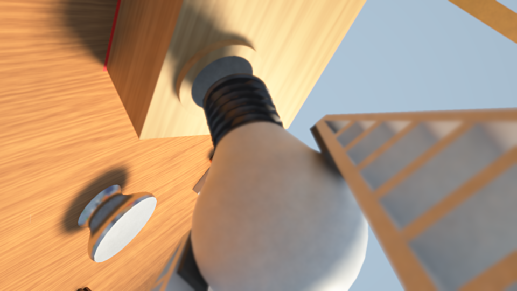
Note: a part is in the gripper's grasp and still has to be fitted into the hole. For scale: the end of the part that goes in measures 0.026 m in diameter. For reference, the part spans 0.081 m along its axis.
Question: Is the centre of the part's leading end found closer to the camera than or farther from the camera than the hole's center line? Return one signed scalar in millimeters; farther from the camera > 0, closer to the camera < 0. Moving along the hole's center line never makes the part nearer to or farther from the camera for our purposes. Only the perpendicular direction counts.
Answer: -0.2
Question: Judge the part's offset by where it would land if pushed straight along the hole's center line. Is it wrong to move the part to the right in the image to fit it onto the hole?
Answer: Yes
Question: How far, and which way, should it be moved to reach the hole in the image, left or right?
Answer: 0.9 mm left
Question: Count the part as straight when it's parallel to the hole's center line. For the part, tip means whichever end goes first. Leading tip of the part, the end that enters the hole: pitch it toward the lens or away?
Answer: Toward the lens
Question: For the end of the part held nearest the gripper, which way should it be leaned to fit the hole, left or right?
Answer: right
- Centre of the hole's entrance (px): [223, 83]
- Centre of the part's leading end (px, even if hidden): [235, 98]
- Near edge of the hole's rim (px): [209, 63]
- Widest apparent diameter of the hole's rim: 68 px
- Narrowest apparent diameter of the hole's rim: 45 px
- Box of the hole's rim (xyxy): [191, 55, 253, 109]
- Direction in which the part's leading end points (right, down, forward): [-0.26, -0.74, 0.62]
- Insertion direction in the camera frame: [-0.48, -0.72, 0.50]
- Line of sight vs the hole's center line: 49°
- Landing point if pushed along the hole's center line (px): [224, 82]
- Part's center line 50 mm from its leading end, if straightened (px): [307, 202]
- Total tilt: 14°
